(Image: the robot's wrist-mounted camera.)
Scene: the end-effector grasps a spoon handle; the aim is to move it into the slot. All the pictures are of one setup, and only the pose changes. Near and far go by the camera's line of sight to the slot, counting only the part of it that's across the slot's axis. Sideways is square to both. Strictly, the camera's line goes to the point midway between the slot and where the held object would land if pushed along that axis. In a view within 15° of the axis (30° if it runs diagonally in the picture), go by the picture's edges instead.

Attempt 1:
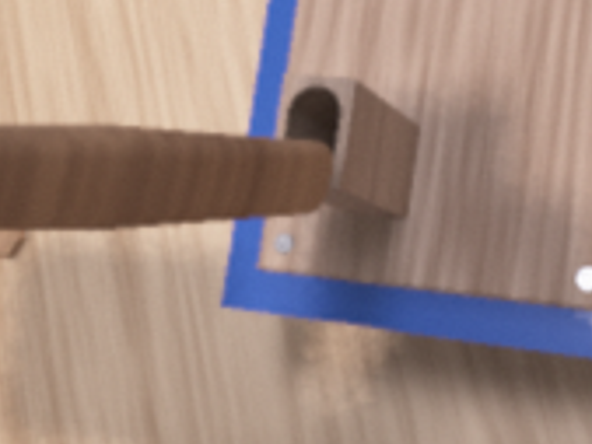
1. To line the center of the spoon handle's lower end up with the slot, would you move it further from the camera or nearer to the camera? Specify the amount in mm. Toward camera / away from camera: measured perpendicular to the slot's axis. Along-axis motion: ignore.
Further, 5.4 mm
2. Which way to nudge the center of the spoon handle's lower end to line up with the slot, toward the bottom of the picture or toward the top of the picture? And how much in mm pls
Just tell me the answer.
Up, 6.2 mm
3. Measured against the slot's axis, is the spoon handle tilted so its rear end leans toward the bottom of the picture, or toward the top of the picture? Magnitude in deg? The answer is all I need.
Down, 9.0 degrees
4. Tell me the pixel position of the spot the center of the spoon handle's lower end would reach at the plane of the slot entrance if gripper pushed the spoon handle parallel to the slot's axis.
[321, 178]

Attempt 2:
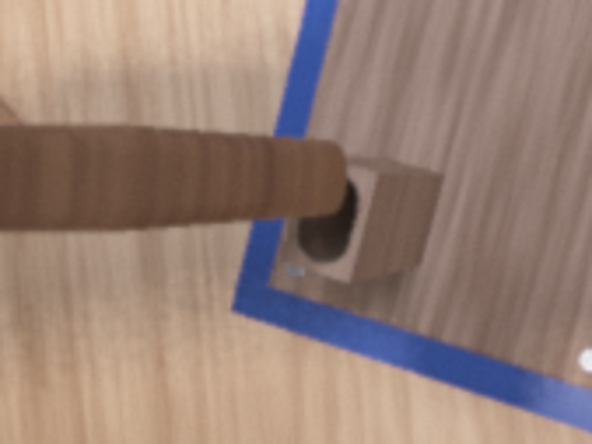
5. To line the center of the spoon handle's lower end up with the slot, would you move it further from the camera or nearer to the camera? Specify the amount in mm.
Further, 1.6 mm
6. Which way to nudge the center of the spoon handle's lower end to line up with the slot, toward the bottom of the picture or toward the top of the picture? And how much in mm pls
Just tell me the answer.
Down, 6.3 mm
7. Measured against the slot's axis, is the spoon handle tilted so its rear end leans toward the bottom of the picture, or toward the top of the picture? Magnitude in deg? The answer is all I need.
Down, 0.2 degrees
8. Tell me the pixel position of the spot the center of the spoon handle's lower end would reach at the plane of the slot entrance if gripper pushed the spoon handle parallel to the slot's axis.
[336, 177]
